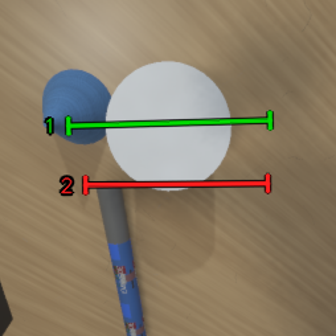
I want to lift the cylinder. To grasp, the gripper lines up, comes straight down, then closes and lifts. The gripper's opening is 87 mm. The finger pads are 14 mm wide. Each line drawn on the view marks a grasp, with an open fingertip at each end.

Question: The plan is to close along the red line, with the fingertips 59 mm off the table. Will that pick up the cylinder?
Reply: No
